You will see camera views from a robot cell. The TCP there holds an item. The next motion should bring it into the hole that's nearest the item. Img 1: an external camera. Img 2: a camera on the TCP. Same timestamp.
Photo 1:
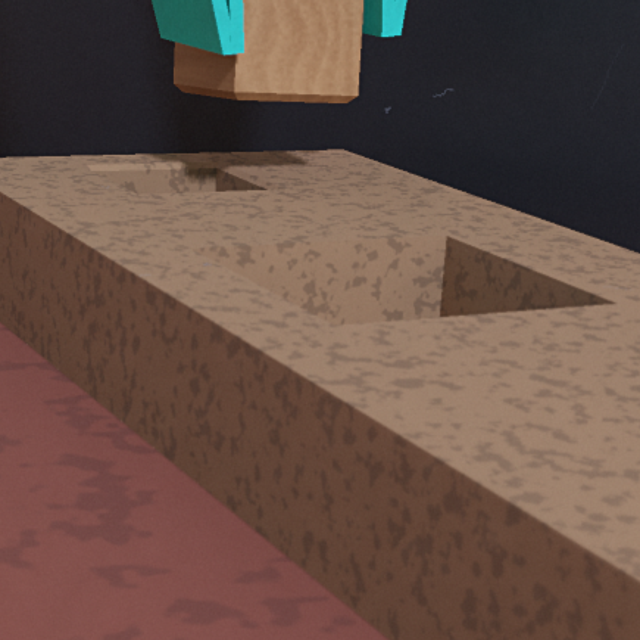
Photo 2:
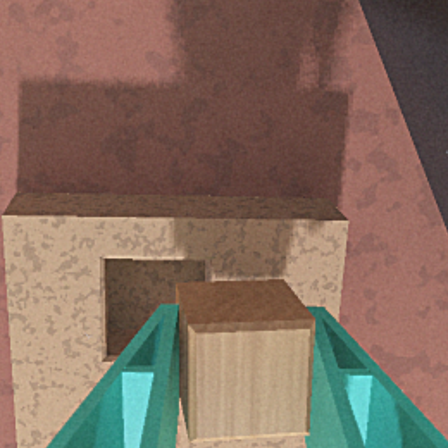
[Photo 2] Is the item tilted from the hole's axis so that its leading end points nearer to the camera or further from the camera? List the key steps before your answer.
Leading end at [228, 330]
20 mm back along its center line: [250, 378]
If it were straight, that would be at [244, 389]
The difference has a component of 9.2 px nearer to the camera
At about 6.45 px/mm, that's 9.2 / 6.45 = 1.4 mm
Its back end leans asin(1.4 / 20) = 4° that way, so its leading end points further from the camera
Answer: Further
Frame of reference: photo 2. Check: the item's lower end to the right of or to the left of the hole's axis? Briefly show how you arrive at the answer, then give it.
Leading end at [228, 330], hole at [157, 310]
Gap along the axis ≈ 9.6 mm
Pushed straight in, it lands at [222, 307]
Its miss has a component of 64.2 px to the right
Scale that way ≈ 5.83 px/mm
Offset = 64.2 / 5.83 = 11.0 mm
Answer: Right
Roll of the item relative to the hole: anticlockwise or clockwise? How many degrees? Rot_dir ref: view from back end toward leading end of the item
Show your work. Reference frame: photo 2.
Across its leading end, its midline runs from [181, 332] to [274, 328]
Matched to the hole, that would run from [181, 331] to [274, 329]
So it's rolled about 2° anticlockwise
Answer: 2° anticlockwise
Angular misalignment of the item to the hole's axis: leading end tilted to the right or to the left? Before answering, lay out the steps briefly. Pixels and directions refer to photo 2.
Leading end at [228, 330]
20 mm back along its center line: [250, 378]
If it were straight, that would be at [244, 389]
The difference has a component of 7.2 px to the right
At about 7.31 px/mm, that's 7.2 / 7.31 = 1.0 mm
Its back end leans asin(1.0 / 20) = 3° that way, so its leading end points to the left
Answer: Left
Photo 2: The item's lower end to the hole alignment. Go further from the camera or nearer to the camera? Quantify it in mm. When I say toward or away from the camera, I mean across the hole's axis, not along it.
1.5 mm nearer
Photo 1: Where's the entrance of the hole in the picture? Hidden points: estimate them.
[180, 177]
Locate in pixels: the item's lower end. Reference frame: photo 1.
[263, 97]
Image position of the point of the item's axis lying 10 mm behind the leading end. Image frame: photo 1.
[267, 15]
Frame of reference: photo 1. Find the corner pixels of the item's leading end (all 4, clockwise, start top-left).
[183, 92], [287, 95], [346, 103], [237, 99]
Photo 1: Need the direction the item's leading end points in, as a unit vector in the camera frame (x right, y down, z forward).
[-0.06, 0.98, 0.21]
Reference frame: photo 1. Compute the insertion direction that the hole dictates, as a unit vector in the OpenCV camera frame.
[-0.06, 0.95, 0.30]
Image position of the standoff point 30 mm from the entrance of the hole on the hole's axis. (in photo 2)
[163, 395]
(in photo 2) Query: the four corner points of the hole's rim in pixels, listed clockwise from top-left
[104, 260], [212, 260], [208, 356], [105, 357]
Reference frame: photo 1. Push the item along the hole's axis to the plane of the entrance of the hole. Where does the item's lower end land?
[259, 173]
